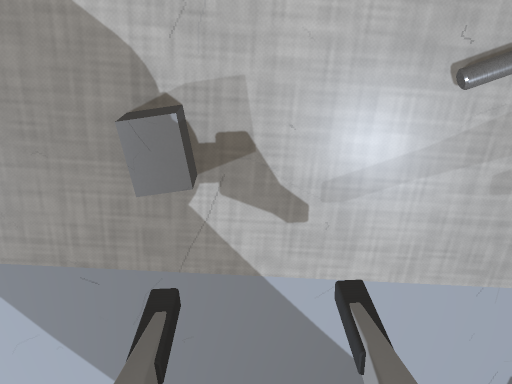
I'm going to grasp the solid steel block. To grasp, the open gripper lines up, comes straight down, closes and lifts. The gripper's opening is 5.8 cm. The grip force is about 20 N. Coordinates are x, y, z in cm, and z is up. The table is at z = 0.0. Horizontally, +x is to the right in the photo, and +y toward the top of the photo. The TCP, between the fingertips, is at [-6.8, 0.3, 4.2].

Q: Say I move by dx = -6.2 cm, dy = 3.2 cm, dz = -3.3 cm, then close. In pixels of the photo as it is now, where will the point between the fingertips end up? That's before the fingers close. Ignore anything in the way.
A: [107, 183]

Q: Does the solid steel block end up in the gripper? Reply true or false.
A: false

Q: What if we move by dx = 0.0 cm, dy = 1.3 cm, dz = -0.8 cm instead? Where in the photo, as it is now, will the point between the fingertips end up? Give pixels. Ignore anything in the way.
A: [256, 252]

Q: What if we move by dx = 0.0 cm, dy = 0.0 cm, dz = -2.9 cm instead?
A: [255, 252]

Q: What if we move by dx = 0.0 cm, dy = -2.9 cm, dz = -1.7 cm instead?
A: [256, 323]

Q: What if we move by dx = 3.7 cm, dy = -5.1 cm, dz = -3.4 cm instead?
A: [329, 332]

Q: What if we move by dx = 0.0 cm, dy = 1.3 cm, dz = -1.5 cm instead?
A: [256, 242]

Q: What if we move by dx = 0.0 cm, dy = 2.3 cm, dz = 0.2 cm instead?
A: [257, 243]
